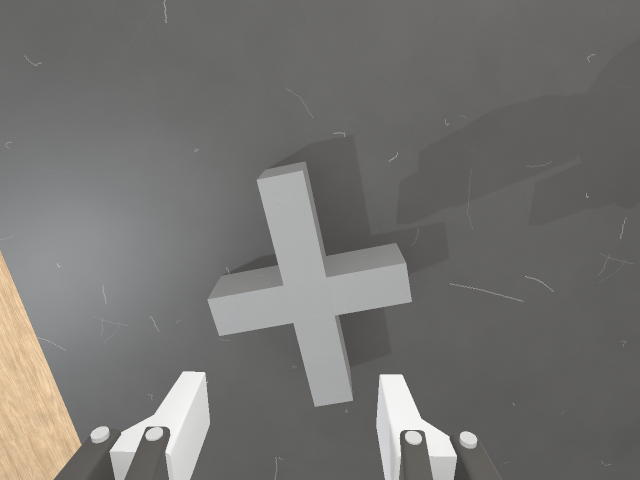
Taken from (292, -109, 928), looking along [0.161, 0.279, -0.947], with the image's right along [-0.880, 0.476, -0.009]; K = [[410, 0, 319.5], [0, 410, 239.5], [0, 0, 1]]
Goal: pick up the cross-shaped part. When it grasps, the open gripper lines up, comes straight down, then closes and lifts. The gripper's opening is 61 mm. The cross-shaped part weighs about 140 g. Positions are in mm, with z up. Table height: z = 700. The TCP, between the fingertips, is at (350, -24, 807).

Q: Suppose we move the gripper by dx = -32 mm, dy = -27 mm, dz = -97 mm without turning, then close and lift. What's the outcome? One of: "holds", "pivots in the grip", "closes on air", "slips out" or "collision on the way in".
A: collision on the way in

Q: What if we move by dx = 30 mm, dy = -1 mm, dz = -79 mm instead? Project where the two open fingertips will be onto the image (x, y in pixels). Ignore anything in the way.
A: (200, 320) and (310, 321)

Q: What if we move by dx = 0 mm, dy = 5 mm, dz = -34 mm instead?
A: (234, 354) and (373, 356)
